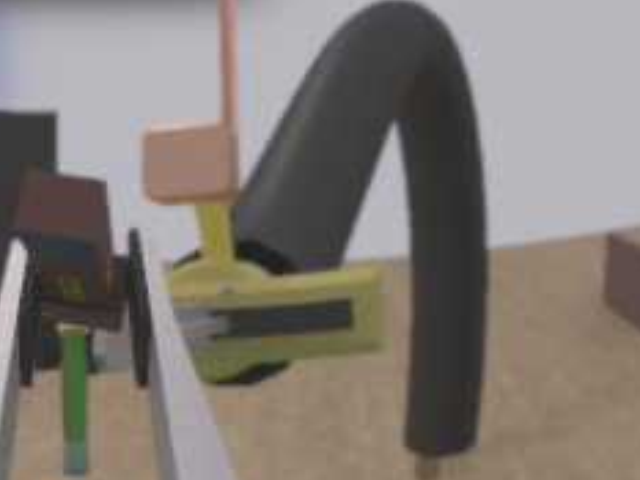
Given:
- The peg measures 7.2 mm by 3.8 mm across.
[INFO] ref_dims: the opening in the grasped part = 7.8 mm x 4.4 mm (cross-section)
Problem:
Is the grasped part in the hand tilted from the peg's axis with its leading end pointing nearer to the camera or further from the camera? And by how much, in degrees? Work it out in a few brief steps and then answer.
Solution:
Leading end at (89, 302)
50 mm back along its center line: (67, 228)
If it were straight, that would be at (92, 115)
The difference has a component of 94.9 px nearer to the camera
At about 5.12 px/mm, that's 94.9 / 5.12 = 18.5 mm
Its rear end leans asin(18.5 / 50) = 22° that way, so its leading end points further from the camera
Final answer: Further, 22°
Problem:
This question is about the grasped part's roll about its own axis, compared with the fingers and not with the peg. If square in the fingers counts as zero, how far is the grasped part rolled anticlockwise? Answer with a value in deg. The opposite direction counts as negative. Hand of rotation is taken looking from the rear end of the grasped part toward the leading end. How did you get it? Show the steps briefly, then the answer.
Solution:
Across its leading end, its midline runs from (53, 296) to (126, 307)
Square in the fingers, that would run from (53, 302) to (126, 301)
So it's rolled about 11° clockwise
Final answer: -11
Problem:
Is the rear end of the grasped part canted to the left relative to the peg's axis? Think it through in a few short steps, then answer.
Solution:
Leading end at (89, 302)
50 mm back along its center line: (67, 228)
If it were straight, that would be at (92, 115)
The difference has a component of 25.0 px to the left
At about 7.26 px/mm, that's 25.0 / 7.26 = 3.4 mm
Its rear end leans asin(3.4 / 50) = 4° that way, so its leading end points to the right
Final answer: Yes
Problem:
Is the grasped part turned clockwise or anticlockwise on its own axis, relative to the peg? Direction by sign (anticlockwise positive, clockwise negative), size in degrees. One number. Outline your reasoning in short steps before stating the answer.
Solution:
Across its leading end, its midline runs from (53, 296) to (126, 307)
Matched to the peg, that would run from (53, 302) to (126, 301)
So it's rolled about 11° clockwise
Final answer: -11
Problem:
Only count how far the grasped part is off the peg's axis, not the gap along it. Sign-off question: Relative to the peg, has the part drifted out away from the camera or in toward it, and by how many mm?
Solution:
In toward the camera, 8.8 mm
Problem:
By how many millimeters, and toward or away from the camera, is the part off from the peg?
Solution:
8.8 mm toward the camera.
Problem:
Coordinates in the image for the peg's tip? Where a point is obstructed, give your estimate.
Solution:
(73, 326)
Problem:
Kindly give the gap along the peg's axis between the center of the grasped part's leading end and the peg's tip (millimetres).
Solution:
23.8 mm
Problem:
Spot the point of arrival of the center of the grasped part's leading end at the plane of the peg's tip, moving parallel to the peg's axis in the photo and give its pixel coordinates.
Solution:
(89, 359)
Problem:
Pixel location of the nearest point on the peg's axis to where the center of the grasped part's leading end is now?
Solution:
(72, 266)
